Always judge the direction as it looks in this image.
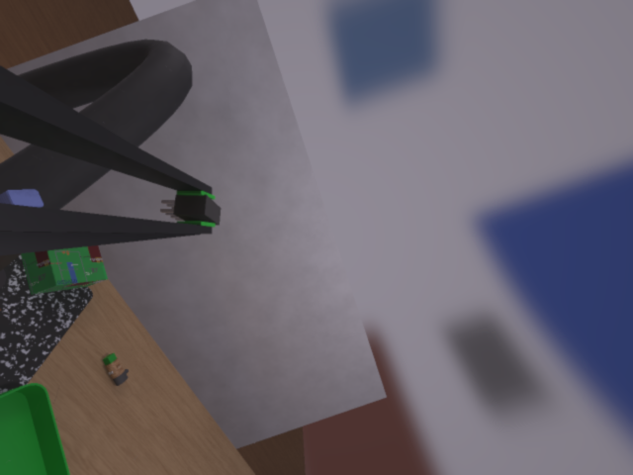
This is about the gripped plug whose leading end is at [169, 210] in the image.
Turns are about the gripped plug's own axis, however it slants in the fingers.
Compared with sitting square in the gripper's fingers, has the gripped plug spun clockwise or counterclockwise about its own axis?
Clockwise

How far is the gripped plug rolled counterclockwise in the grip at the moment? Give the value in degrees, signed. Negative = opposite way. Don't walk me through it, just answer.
-12.6
